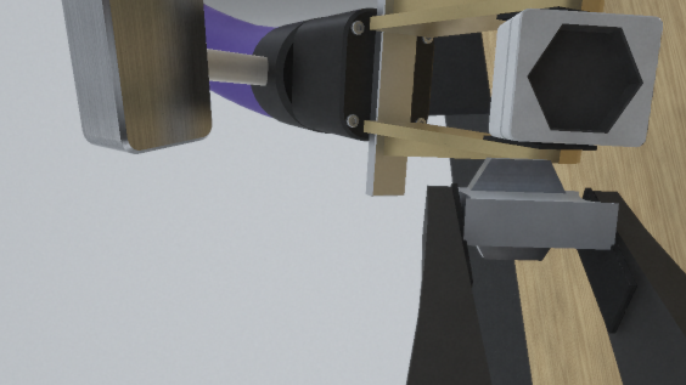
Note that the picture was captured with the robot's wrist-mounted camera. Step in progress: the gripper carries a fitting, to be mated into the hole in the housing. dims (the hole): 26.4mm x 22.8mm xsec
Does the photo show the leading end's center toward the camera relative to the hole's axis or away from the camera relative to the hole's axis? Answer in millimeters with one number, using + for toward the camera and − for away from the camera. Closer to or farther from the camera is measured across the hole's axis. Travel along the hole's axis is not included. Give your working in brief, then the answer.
Leading end at [507, 205], hole at [585, 79]
Gap along the axis ≈ 1.1 mm
Pushed straight in, it lands at [506, 204]
Its miss has a component of 50.1 px toward the camera
Scale that way ≈ 4.15 px/mm
Offset = 50.1 / 4.15 = 12.1 mm
Answer: 12.1
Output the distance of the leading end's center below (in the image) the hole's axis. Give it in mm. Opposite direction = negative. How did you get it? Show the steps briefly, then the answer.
Leading end at [507, 205], hole at [585, 79]
Gap along the axis ≈ 1.1 mm
Pushed straight in, it lands at [506, 204]
Its miss has a component of 136.3 px down in the image
Scale that way ≈ 4.33 px/mm
Offset = 136.3 / 4.33 = 31.5 mm
Answer: 31.5
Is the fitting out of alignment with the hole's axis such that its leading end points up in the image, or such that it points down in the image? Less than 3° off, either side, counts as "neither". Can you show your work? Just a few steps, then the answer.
Leading end at [507, 205]
20 mm back along its center line: [530, 218]
If it were straight, that would be at [532, 221]
The difference has a component of 2.4 px up in the image
At about 4.88 px/mm, that's 2.4 / 4.88 = 0.5 mm
Its tail end leans asin(0.5 / 20) = 1° that way, so its leading end points down in the image
Answer: neither
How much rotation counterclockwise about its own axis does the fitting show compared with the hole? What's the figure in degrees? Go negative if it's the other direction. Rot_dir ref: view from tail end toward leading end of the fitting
1
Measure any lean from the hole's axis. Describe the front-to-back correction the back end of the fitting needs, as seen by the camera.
Leaning away from the camera
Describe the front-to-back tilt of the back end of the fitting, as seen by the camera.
Leaning toward the camera
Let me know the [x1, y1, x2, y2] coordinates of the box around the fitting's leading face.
[471, 171, 543, 238]
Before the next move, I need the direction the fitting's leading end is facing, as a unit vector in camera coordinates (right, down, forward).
[-0.02, -0.18, 0.98]
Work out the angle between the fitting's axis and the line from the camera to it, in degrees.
15°
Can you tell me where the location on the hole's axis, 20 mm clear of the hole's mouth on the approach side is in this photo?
[625, 73]
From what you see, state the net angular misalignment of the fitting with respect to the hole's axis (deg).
2°
